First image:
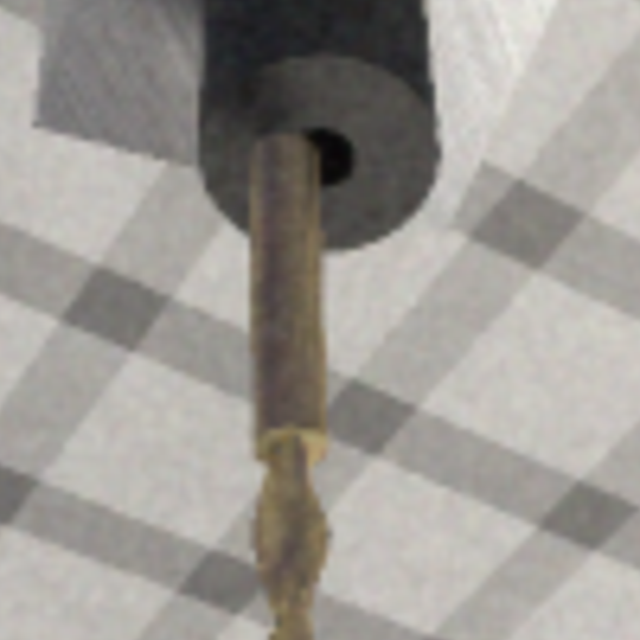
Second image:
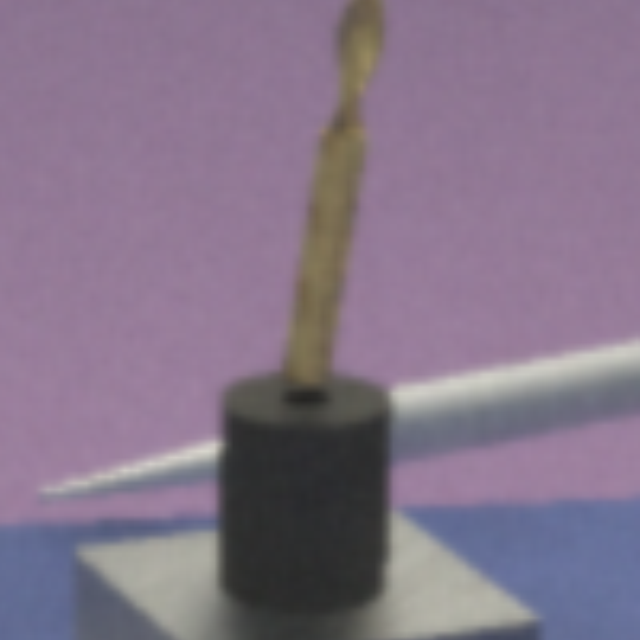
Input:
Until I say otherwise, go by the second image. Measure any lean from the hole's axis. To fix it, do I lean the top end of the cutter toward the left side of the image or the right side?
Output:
Left side
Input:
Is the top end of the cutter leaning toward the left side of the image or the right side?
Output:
Right side
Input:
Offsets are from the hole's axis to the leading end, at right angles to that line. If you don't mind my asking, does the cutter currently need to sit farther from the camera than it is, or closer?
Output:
farther
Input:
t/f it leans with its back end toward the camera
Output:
false
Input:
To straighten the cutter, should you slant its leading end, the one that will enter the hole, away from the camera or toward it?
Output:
away
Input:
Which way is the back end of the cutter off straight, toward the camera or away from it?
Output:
Away from the camera, by 8°.
